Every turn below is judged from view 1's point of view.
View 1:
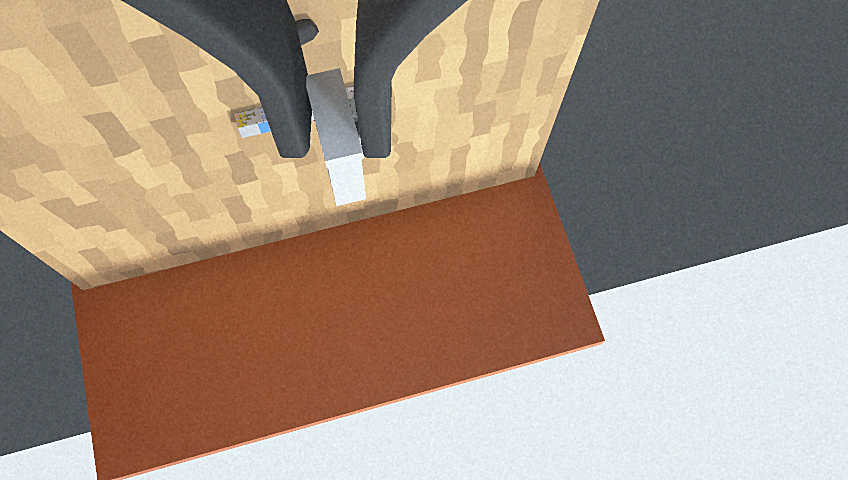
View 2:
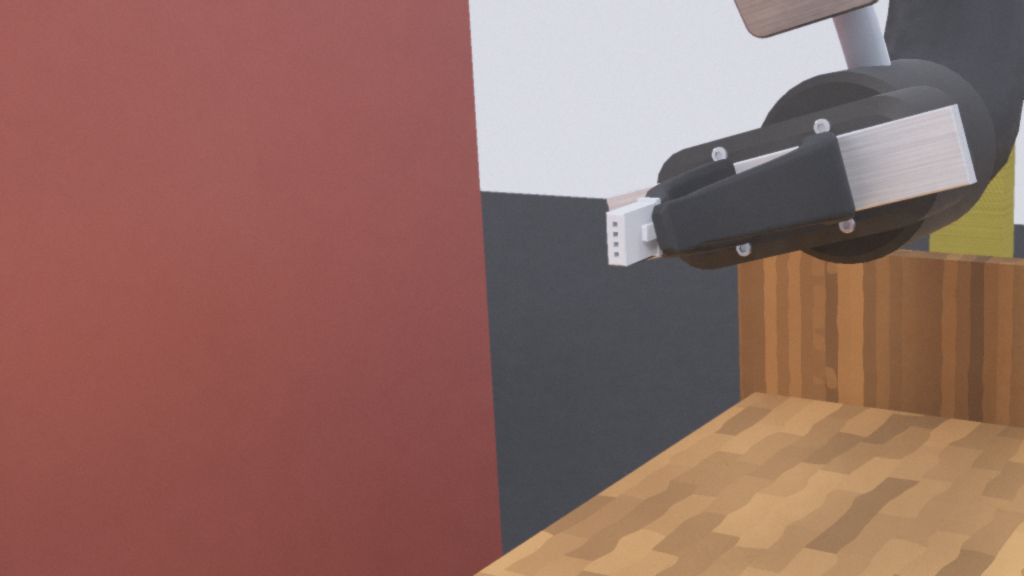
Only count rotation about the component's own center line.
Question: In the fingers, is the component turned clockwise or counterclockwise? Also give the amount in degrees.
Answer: counterclockwise, 15 degrees
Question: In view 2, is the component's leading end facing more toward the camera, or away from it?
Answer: toward
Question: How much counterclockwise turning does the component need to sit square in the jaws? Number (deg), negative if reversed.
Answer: -15
